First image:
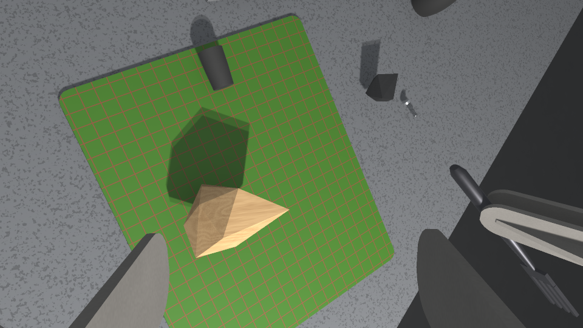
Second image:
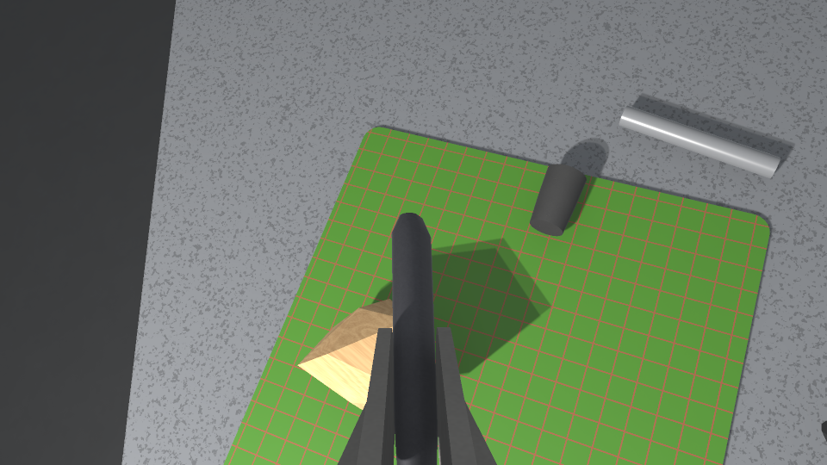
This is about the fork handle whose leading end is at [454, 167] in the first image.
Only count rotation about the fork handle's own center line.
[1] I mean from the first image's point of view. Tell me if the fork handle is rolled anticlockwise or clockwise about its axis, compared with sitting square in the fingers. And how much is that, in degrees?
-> Clockwise, 27.3 degrees
